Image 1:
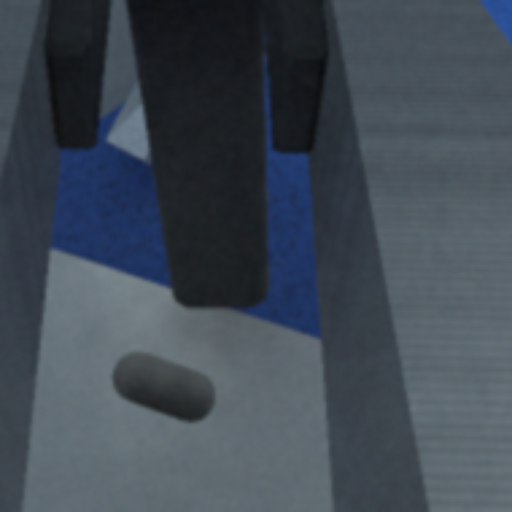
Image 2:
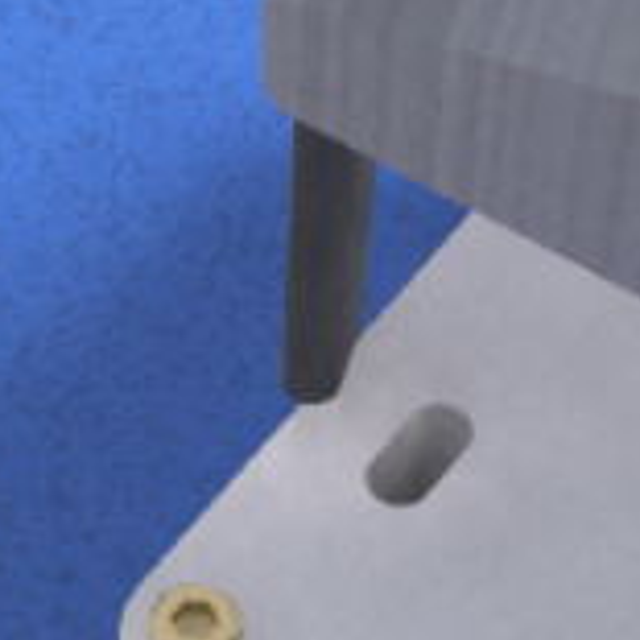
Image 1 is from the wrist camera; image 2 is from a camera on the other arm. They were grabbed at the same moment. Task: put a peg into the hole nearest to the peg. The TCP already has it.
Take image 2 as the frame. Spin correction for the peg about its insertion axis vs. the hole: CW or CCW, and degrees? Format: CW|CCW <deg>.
CW 19
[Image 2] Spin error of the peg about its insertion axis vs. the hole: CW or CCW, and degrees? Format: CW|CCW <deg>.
CCW 19
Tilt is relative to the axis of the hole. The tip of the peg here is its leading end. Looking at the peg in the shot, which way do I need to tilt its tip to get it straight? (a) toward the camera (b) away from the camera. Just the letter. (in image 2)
a
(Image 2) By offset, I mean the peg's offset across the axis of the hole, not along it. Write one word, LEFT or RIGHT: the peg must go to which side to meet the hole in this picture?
RIGHT
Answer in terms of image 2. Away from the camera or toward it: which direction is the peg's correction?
Toward the camera.
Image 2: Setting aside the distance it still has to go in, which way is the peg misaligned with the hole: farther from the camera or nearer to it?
Farther
